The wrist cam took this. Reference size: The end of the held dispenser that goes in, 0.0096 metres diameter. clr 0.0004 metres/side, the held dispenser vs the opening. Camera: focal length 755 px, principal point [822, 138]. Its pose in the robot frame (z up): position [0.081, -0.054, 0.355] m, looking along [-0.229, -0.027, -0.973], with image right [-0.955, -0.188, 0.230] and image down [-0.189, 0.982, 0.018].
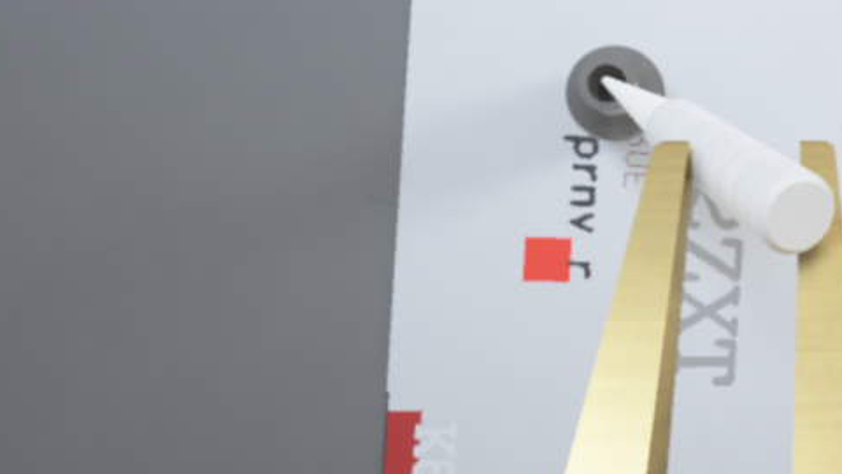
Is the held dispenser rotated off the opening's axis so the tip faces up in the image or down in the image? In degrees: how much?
Up, 13 degrees

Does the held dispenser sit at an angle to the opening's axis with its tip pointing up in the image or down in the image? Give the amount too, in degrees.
Up, 13 degrees

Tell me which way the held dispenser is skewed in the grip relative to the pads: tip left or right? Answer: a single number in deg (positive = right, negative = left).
-29

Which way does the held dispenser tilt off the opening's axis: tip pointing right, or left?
Left

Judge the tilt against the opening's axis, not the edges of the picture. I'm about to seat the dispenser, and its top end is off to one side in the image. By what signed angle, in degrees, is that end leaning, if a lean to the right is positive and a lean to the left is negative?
16°

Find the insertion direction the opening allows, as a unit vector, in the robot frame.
[0.00, 0.00, -1.00]

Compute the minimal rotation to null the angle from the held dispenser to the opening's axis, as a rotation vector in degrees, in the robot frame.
[10, 19, 0]

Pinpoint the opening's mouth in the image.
[607, 83]

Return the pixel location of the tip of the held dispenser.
[606, 80]

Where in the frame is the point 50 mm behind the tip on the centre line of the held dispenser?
[668, 123]

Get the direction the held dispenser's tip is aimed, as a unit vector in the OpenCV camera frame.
[-0.49, -0.24, 0.84]

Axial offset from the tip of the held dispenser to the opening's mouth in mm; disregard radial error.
Can't tell exactly when looking along the axis: probably 0 to 17 mm. A look from the side would help.

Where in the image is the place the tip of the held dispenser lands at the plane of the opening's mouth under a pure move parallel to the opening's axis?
[608, 83]

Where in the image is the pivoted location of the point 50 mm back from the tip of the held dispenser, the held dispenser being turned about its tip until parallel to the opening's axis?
[593, 65]
